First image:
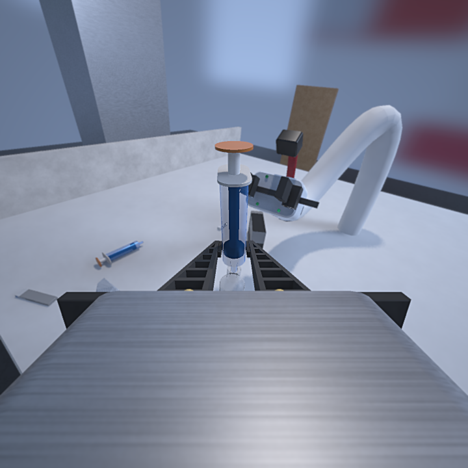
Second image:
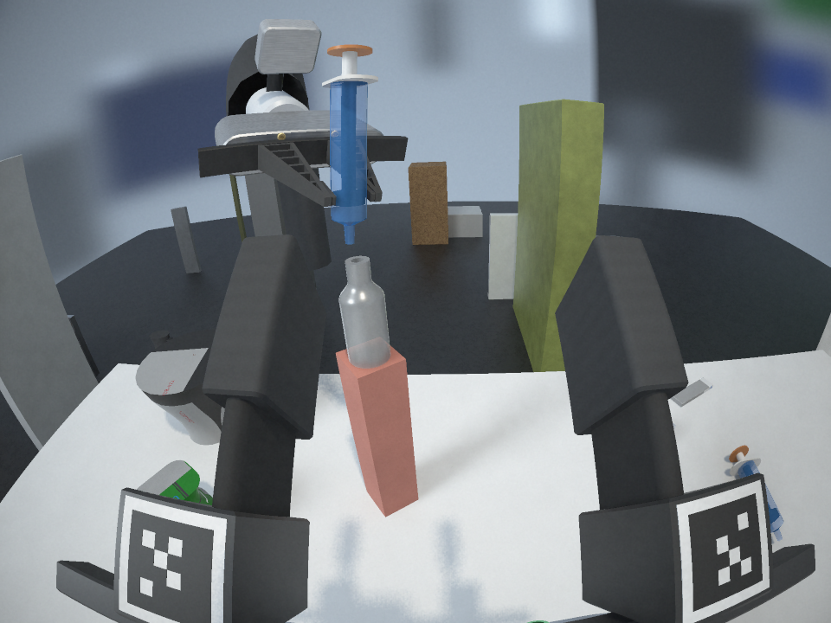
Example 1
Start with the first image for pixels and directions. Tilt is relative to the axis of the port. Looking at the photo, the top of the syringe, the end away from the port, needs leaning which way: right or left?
right
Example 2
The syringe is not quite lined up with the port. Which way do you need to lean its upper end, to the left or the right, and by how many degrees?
To the right, 5°
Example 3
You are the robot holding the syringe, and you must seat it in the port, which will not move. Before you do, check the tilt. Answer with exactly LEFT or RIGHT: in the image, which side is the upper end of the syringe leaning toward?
LEFT
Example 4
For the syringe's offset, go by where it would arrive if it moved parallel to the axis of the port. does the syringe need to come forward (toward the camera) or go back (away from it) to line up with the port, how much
back, 9.3 mm
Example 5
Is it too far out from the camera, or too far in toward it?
Too far in toward the camera, 9.3 mm.
